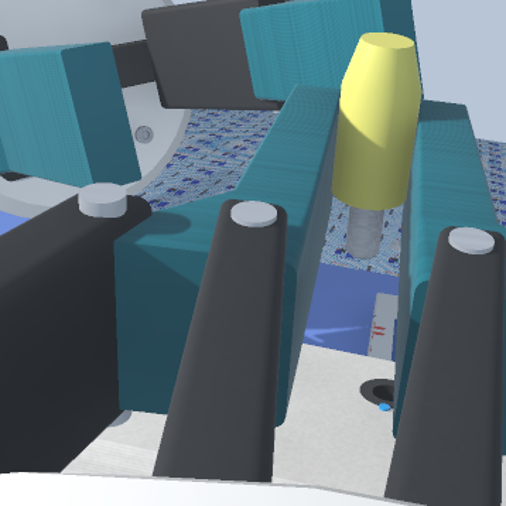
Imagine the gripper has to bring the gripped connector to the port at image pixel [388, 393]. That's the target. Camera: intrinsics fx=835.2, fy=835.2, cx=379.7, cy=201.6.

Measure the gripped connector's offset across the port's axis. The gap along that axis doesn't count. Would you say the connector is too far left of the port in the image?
Yes
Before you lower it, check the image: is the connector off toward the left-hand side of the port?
Yes
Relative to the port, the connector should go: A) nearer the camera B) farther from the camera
B
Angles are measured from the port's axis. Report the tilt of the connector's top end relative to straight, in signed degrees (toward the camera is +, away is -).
+12°
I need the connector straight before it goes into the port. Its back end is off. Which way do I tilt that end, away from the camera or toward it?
Away from the camera.
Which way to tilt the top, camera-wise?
Away from the camera.
